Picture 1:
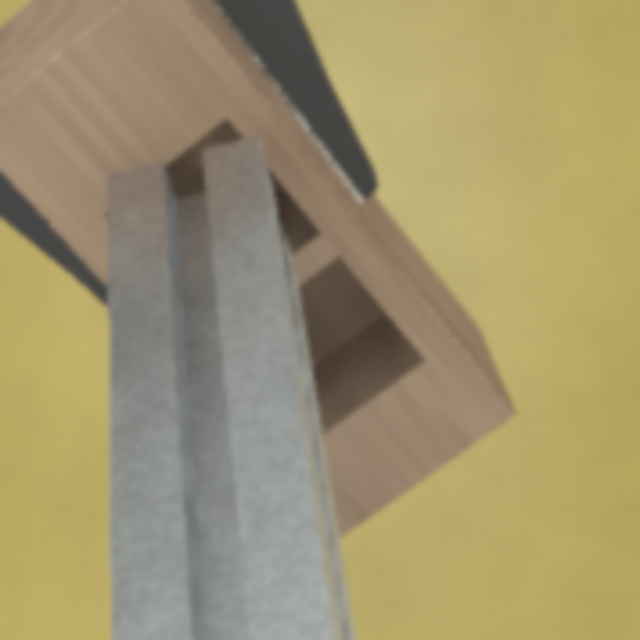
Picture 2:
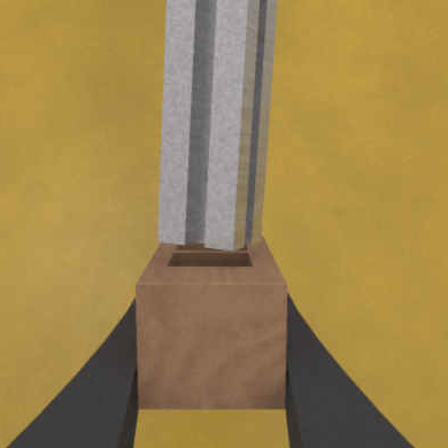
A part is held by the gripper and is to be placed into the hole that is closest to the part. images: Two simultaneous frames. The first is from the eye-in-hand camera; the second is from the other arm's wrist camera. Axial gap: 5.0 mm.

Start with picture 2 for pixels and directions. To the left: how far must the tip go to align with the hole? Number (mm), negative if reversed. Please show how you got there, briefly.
Tip at (210,241), hole at (210,259)
Gap along the axis ≈ 5.0 mm
Pushed straight in, it lands at (211,261)
Its miss has a component of 0.5 px to the right
Scale that way ≈ 3.88 px/mm
Offset = 0.5 / 3.88 = 0.1 mm
Answer: 0.1
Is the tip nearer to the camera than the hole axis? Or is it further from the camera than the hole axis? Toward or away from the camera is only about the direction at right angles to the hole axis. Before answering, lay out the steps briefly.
Picture 2: tip at (210,241), hole at (210,259)
Picture 1: tip at (203,225), hole at (214,224)
Let g be the gap along the axis, d the offset away from picture 2's camera, and s the offset to the right in picture 2
s ≈ 0.1 mm
In picture 2 it looks 4.5 mm out along the axis: 0.99 g + 0.17 d = 4.5
In picture 1 it looks -0.1 mm out along the axis: 0.4 g + 0.81 d + 0.42 s = -0.1
Solving: g = 5.0 mm, d = -2.6 mm
Answer: nearer
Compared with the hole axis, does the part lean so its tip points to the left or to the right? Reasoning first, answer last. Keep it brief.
Tip at (210,241)
50 mm back along its center line: (221,34)
If it were straight, that would be at (210,34)
The difference has a component of 11.5 px to the right
At about 4.18 px/mm, that's 11.5 / 4.18 = 2.8 mm
Its back end leans asin(2.8 / 50) = 3° that way, so its tip points to the left
Answer: left
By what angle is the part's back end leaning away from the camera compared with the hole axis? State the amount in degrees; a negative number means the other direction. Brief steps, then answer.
If it were straight, the part would be seen about 82° from end-on
It's seen about 82° from end-on
Its back end leans 82 - 82 = 0°
Answer: 0
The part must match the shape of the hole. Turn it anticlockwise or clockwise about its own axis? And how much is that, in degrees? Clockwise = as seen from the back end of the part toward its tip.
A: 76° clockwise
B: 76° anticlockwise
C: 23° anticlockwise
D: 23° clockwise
C
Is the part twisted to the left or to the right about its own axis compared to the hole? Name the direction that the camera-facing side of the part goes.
left
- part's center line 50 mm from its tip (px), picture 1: (221,418)
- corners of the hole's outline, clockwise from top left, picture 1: (103,214), (226,117), (321,233), (201,324)
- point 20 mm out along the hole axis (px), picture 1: (227,287)
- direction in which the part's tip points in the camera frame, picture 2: [-0.05, 0.98, 0.19]
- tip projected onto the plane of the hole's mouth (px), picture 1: (200,210)
